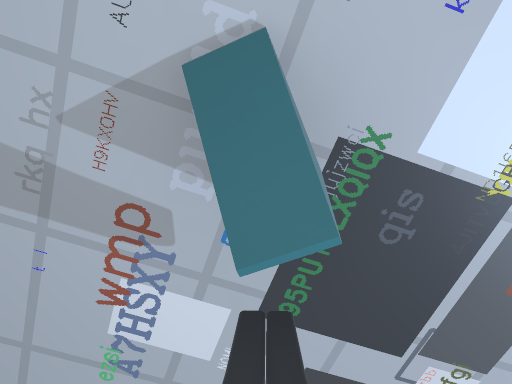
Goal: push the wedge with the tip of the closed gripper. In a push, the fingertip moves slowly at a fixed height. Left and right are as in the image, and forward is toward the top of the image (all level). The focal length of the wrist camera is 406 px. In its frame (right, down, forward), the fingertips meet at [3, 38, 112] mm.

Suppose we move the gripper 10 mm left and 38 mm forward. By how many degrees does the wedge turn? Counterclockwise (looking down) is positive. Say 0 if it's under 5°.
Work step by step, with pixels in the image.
The push goes from [265, 329] to [226, 208].
In the image, it goes mostly up.
The center of mass is at [263, 156]. Projected to the push's height, it's at [263, 180].
The push's line passes left of the center of mass.
Pushing up, left of the center of mass, turns it clockwise.
Answer: -24

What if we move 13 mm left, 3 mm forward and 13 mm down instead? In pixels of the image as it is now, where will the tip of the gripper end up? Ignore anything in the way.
[223, 287]

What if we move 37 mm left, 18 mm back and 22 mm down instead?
[158, 319]

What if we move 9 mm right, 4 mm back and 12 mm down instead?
[296, 310]

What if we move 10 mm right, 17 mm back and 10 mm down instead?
[296, 345]
